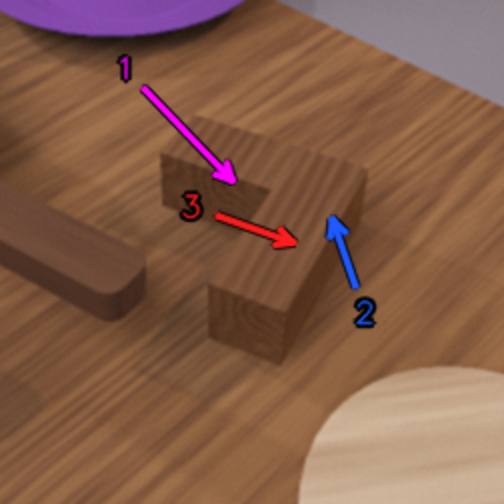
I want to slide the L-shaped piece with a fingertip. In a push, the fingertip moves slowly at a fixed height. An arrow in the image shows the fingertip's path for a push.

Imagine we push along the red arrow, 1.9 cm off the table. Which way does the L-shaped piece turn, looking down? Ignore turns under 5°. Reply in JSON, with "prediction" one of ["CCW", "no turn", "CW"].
{"prediction": "CCW"}

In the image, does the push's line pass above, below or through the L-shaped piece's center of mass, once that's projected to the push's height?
Below it

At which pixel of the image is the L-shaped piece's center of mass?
(267, 221)

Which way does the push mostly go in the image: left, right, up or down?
right
